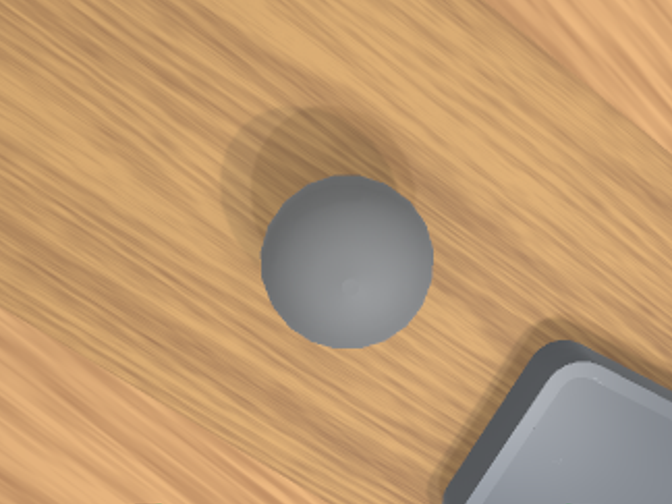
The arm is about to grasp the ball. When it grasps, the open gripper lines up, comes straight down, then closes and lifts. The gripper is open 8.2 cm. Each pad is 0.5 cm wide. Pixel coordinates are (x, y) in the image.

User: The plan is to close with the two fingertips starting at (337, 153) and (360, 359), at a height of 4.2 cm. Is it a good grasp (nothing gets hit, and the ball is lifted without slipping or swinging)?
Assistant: Yes.
